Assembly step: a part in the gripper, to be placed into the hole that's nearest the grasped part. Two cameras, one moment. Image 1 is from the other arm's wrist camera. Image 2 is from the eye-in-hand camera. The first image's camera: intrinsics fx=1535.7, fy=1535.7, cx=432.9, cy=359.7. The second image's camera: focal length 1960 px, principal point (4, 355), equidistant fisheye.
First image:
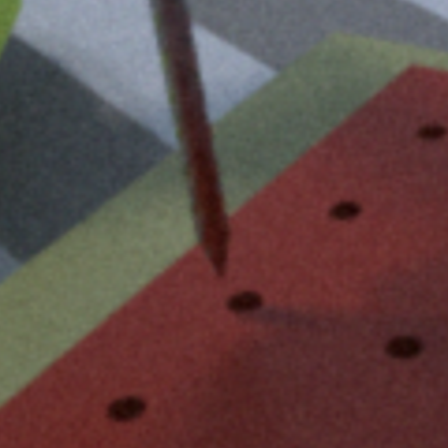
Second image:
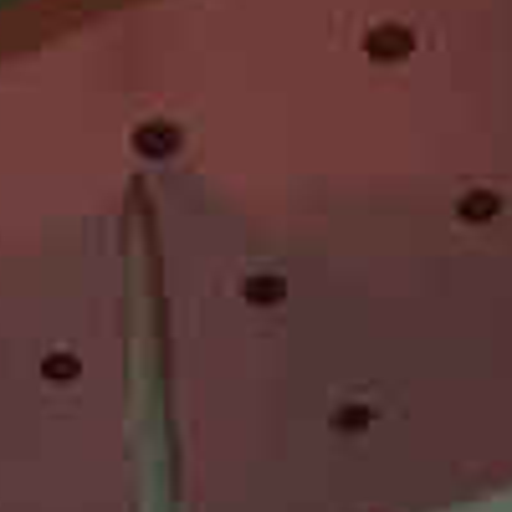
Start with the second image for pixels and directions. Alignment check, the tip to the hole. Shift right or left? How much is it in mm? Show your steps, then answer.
Tip at (135, 173), hole at (158, 139)
Gap along the axis ≈ 3.3 mm
Pushed straight in, it lands at (133, 139)
Its miss has a component of 24.8 px left
Scale that way ≈ 15.14 px/mm
Offset = 24.8 / 15.14 = 1.6 mm
Answer: Right, 1.6 mm
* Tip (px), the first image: (221, 277)
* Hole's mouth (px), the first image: (244, 301)
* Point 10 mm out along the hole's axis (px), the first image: (226, 205)
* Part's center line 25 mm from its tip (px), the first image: (170, 11)
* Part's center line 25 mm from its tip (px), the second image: (155, 477)
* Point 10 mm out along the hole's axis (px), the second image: (166, 246)
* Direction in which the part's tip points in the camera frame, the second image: [0.00, -0.75, 0.66]
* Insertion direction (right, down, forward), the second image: [0.00, -0.75, 0.66]
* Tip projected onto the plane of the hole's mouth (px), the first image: (227, 308)
